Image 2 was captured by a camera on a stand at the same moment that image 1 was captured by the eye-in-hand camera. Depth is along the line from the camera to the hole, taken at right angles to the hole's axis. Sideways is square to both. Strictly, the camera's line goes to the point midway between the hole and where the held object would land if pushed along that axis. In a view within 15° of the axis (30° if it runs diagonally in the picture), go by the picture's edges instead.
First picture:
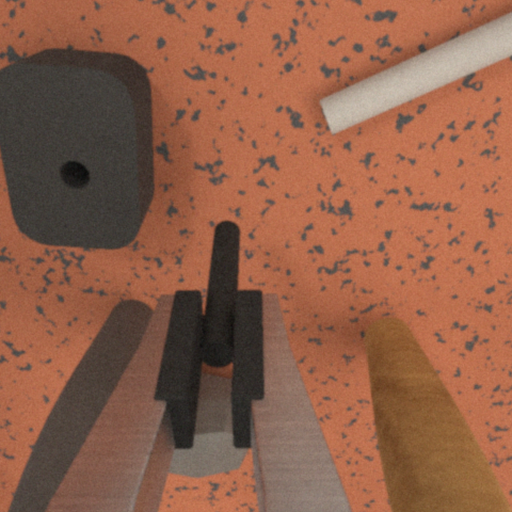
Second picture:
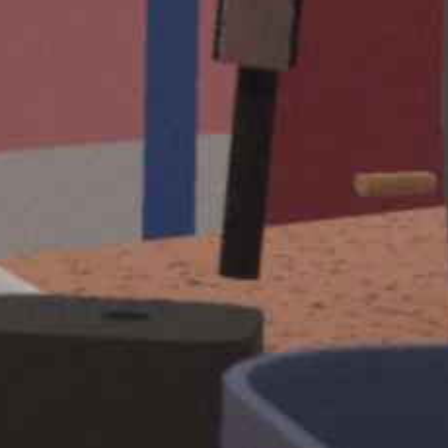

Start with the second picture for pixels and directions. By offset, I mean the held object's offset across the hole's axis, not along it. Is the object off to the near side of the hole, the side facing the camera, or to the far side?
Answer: far

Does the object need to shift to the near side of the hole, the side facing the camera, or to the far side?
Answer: near

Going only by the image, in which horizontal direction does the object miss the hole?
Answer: Rightward

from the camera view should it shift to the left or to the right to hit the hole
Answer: to the left

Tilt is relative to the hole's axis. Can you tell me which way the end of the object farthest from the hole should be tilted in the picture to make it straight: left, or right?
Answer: Left

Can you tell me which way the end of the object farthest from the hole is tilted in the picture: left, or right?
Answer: Right
